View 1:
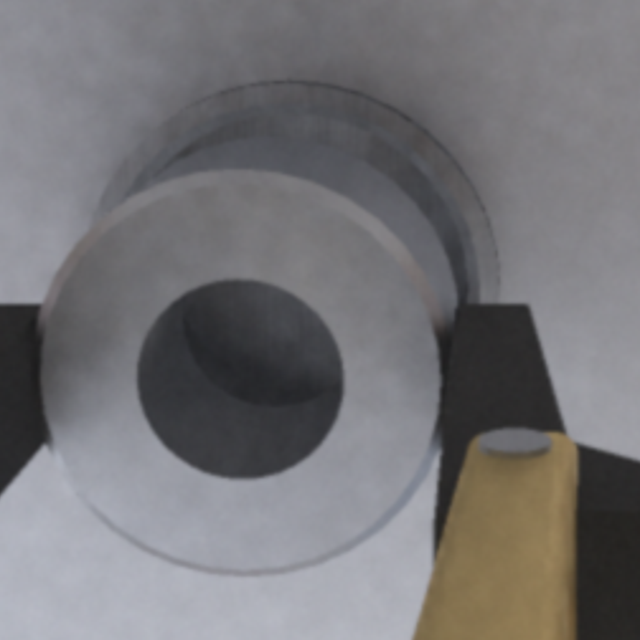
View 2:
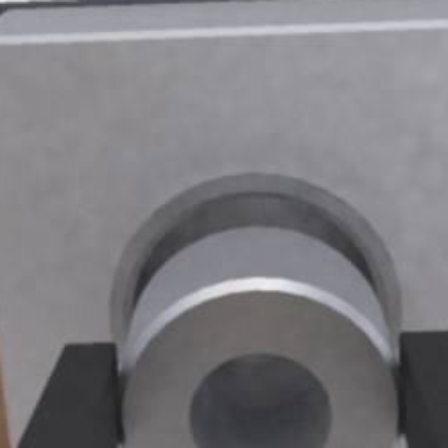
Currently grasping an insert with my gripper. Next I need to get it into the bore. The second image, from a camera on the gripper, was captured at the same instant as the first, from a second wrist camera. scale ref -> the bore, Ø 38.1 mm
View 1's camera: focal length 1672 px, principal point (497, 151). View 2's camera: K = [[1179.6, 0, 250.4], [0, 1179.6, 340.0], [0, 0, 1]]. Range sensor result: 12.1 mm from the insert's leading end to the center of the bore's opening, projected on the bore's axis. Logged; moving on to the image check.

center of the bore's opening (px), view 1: (290, 290)
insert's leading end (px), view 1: (273, 319)
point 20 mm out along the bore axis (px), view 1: (264, 337)
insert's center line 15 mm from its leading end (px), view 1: (251, 359)
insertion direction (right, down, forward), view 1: [0.00, -0.14, 0.99]
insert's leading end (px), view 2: (258, 350)
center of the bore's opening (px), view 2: (255, 320)
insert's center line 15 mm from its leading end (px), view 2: (259, 395)
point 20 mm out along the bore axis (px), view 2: (257, 374)
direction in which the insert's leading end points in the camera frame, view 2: [-0.01, -0.39, 0.92]
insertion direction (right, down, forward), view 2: [-0.01, -0.39, 0.92]
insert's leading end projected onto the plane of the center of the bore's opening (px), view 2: (256, 318)
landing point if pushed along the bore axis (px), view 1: (288, 292)
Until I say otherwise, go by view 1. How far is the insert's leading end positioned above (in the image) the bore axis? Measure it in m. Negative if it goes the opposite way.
-0.0002
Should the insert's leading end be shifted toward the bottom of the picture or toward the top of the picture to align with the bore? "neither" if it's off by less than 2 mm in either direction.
neither
